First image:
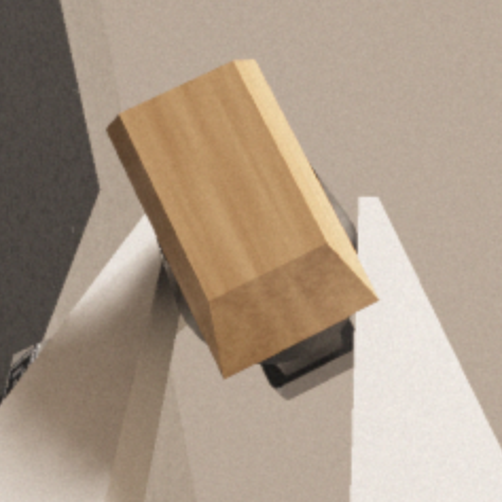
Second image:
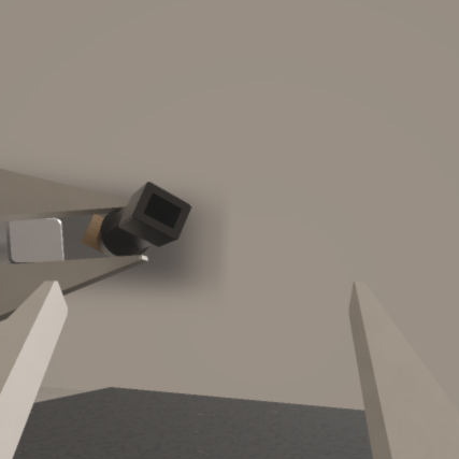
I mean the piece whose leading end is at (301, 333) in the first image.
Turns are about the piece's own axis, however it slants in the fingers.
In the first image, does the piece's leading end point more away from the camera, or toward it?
away
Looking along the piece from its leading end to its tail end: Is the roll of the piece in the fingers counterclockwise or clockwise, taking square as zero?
clockwise
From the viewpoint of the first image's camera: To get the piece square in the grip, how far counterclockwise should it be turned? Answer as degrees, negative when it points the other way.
-27.4
